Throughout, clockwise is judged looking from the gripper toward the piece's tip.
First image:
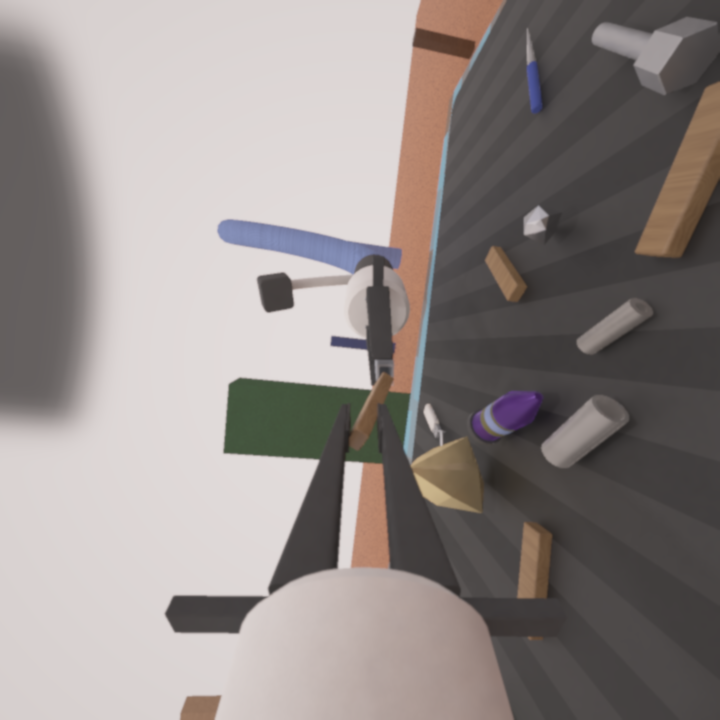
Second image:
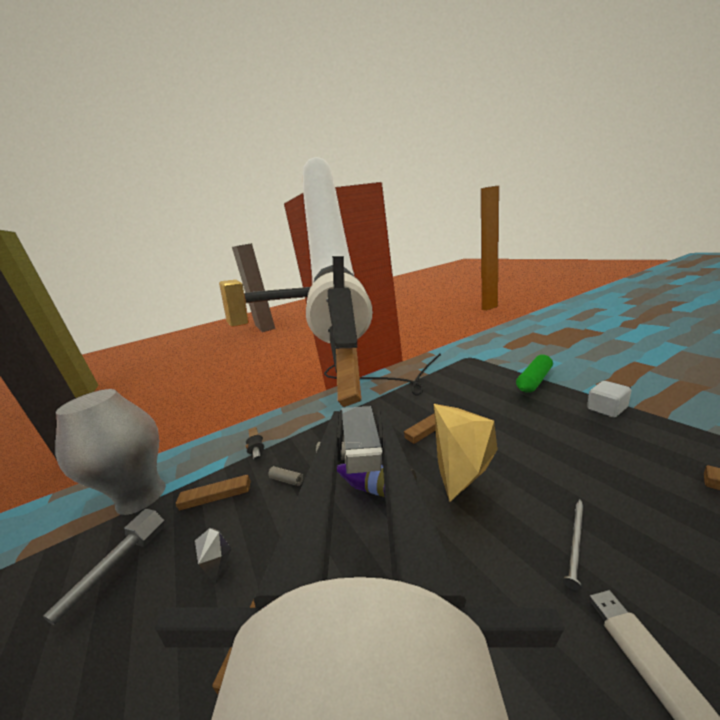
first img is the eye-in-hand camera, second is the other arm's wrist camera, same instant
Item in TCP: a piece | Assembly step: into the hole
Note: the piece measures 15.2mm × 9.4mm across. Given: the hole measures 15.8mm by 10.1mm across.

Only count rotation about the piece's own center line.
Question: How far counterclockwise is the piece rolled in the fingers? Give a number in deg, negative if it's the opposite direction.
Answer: -27
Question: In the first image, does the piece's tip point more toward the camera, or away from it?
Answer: away
